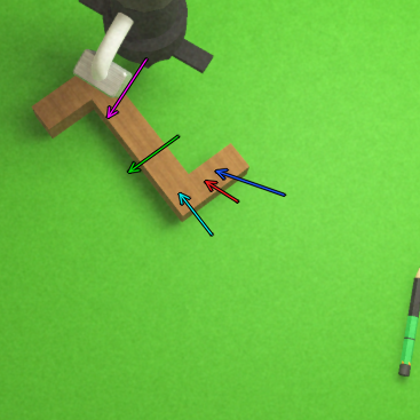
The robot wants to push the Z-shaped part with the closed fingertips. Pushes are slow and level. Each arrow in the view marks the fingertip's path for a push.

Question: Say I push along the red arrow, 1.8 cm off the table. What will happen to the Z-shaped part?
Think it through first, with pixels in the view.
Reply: The push goes from (237, 201) to (206, 181).
In the view, it goes mostly left.
The center of mass is at (139, 140).
The push's line passes through the center of mass.
Pushing left, through the center of mass, slides it with almost no turn.
Answer: It slides along with almost no turn.
